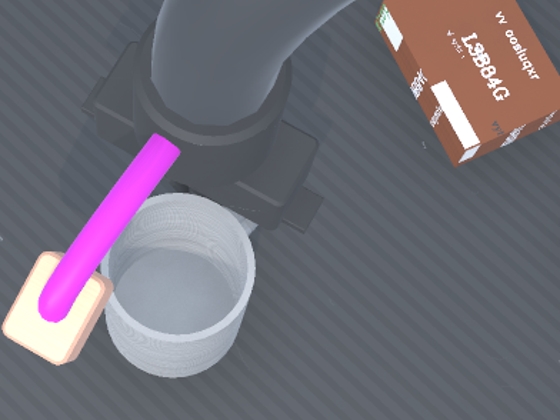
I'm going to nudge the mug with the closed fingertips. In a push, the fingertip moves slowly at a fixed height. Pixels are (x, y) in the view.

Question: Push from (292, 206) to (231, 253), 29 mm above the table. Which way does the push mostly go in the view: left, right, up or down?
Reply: left

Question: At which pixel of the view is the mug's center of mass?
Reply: (183, 283)

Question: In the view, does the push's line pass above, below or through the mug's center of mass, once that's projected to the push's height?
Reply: Through it

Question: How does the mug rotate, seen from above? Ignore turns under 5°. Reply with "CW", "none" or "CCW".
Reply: none
